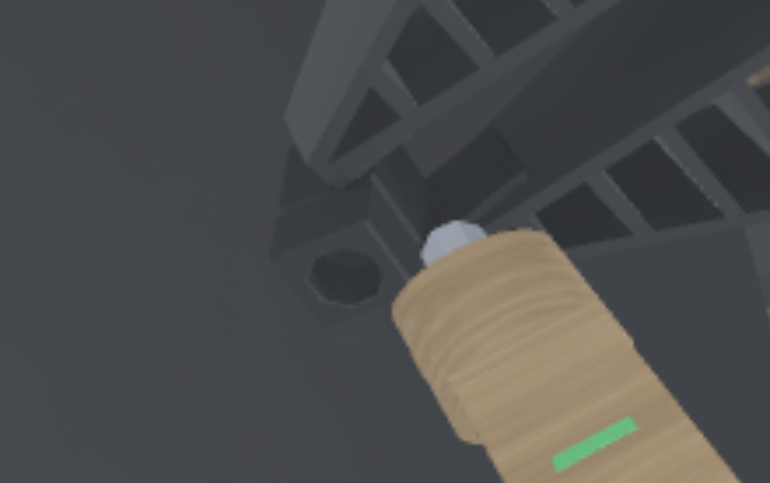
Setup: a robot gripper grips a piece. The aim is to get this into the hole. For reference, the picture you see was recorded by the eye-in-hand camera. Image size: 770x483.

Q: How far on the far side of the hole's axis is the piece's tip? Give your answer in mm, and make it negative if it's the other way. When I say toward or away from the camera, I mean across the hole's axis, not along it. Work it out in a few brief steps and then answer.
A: Tip at [455, 249], hole at [346, 278]
Gap along the axis ≈ 11.1 mm
Pushed straight in, it lands at [456, 186]
Its miss has a component of 98.7 px nearer to the camera
Scale that way ≈ 8.05 px/mm
Offset = 98.7 / 8.05 = 12.3 mm
Answer: -12.3
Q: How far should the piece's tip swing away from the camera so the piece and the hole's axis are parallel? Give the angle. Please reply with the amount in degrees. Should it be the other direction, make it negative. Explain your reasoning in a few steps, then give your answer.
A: Tip at [455, 249]
30 mm back along its center line: [557, 403]
If it were straight, that would be at [449, 464]
The difference has a component of 51.1 px nearer to the camera
At about 9.41 px/mm, that's 51.1 / 9.41 = 5.4 mm
Its rear end leans asin(5.4 / 30) = 10° that way, so its tip points further from the camera
Answer: -10
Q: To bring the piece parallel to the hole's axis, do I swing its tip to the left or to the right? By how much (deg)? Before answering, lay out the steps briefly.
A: Tip at [455, 249]
30 mm back along its center line: [557, 403]
If it were straight, that would be at [449, 464]
The difference has a component of 101.7 px to the right
At about 13.06 px/mm, that's 101.7 / 13.06 = 7.8 mm
Its rear end leans asin(7.8 / 30) = 15° that way, so its tip points to the left
Answer: Right, 15°
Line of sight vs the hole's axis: 36°
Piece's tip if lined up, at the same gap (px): [338, 345]
